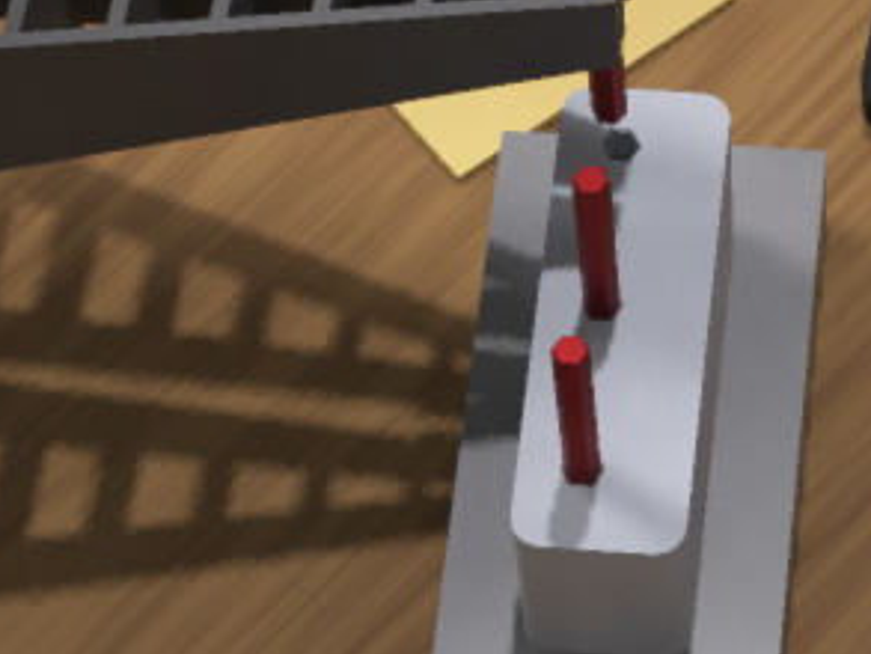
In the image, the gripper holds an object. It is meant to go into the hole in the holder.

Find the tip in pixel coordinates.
[609, 111]
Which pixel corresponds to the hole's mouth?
[620, 144]
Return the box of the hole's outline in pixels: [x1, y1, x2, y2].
[601, 129, 639, 160]
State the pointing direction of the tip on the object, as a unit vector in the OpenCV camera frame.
[0.02, 0.41, 0.91]
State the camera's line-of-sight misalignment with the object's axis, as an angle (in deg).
34°
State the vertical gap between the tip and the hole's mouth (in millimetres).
7.8 mm
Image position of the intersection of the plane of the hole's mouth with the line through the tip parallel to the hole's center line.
[611, 140]
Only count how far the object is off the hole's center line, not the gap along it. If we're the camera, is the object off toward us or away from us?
away from us
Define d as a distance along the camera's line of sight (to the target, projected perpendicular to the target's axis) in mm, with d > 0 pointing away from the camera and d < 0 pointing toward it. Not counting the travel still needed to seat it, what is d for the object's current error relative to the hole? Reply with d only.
0.9
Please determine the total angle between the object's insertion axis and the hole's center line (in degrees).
0°
